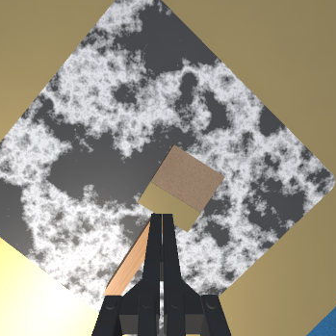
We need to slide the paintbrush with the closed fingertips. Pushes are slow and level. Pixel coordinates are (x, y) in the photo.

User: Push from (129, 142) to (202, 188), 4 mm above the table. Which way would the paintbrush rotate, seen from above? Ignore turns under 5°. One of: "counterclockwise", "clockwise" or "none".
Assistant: clockwise
